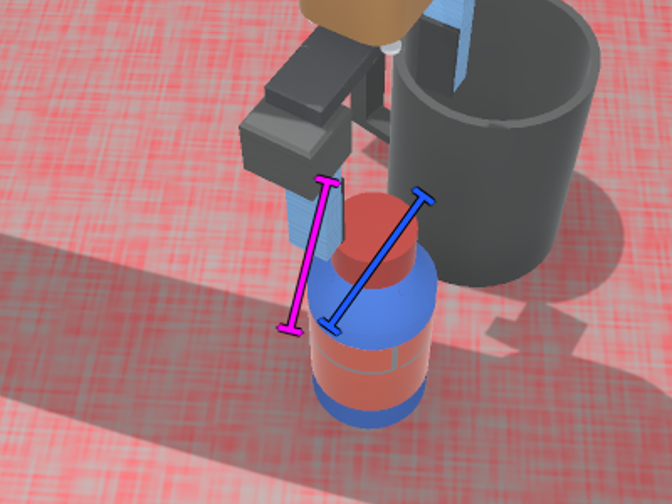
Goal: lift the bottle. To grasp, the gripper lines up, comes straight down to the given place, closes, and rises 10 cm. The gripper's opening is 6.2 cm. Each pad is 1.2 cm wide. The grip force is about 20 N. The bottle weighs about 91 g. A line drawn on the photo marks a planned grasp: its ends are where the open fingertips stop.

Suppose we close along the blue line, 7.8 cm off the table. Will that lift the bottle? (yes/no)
yes
